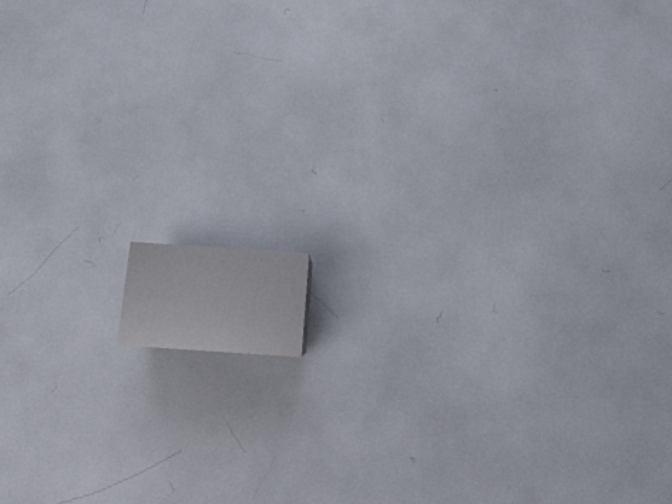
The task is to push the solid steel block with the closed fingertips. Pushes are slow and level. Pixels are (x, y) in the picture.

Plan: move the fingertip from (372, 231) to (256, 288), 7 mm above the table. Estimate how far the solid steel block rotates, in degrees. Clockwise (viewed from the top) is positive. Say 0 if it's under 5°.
0
